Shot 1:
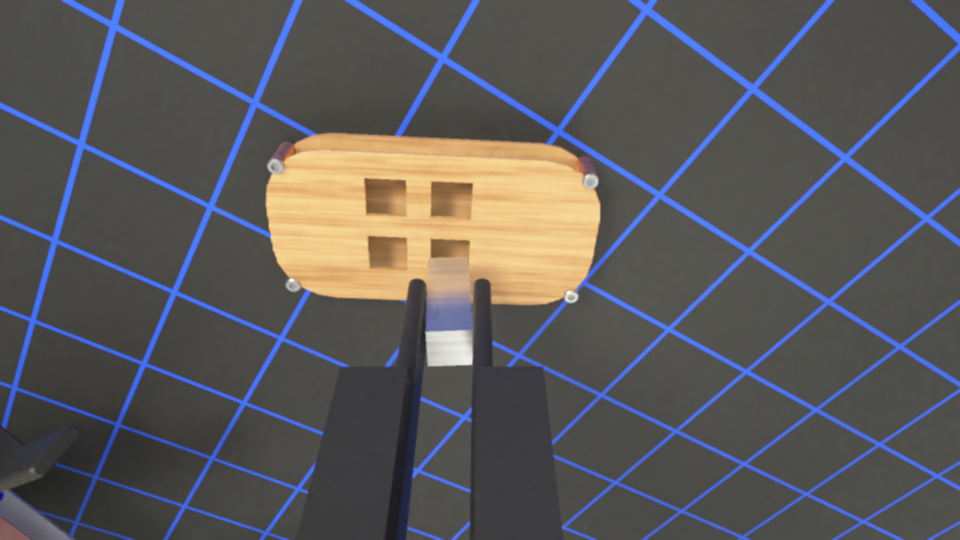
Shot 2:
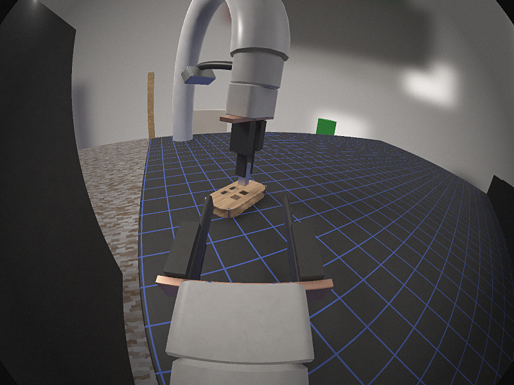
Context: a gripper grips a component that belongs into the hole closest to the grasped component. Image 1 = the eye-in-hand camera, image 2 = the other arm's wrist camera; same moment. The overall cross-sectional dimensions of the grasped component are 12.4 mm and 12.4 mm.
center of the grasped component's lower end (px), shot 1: (448, 273)
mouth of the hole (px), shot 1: (449, 256)
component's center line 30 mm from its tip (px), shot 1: (449, 337)
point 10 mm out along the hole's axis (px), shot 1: (448, 272)
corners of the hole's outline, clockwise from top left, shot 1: (430, 238), (470, 240), (468, 273), (430, 271)
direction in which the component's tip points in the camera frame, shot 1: [-0.05, -0.57, 0.82]
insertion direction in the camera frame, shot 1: [0.00, -0.55, 0.83]
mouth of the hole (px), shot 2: (243, 192)
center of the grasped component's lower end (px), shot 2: (243, 184)
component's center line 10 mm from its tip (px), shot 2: (243, 178)
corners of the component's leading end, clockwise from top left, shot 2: (237, 183), (242, 181), (248, 184), (244, 186)
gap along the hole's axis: 14.1 mm
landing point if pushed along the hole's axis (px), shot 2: (242, 191)
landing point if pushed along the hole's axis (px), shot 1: (450, 250)

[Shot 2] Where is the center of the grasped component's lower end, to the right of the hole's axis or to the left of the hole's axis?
left

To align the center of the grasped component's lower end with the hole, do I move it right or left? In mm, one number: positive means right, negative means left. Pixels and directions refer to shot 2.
1.9

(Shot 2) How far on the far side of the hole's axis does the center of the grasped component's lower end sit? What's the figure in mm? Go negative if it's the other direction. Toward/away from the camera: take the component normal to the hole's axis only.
1.5

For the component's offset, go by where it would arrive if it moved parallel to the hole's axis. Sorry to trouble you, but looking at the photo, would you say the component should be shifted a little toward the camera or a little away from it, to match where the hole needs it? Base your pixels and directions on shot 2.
toward

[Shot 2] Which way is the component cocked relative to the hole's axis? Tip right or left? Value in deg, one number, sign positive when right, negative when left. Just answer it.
-3

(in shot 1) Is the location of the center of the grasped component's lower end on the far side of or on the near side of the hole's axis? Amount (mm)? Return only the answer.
near side, 2.4 mm

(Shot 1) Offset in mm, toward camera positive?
2.4 mm
